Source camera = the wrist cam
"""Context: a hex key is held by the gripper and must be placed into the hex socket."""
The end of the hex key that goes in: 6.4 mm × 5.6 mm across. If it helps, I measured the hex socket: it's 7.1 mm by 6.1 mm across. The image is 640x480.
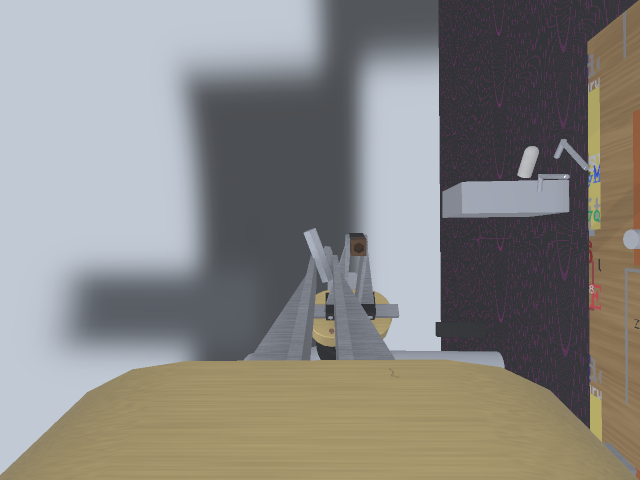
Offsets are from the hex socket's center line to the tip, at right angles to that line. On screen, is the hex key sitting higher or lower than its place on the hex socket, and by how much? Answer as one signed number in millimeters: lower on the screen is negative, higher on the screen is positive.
-1.7 mm
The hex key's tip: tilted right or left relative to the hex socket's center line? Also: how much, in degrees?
0.5° right
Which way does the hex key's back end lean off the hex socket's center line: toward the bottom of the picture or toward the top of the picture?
Up
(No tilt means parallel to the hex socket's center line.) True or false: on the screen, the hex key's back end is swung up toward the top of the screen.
True
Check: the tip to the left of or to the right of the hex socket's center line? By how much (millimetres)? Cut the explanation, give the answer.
19.7 mm left
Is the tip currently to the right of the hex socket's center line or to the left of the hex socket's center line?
Left
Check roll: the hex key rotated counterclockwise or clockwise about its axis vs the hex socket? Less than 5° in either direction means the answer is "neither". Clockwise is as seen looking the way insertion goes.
Counterclockwise
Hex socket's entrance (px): (358, 248)
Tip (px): (327, 250)
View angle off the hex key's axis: 9.9°
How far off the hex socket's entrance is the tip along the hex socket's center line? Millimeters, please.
Unclear when looking along the axis: about 0 to 10 mm. A side view would settle it.
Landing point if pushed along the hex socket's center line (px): (327, 250)
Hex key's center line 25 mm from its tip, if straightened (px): (327, 261)
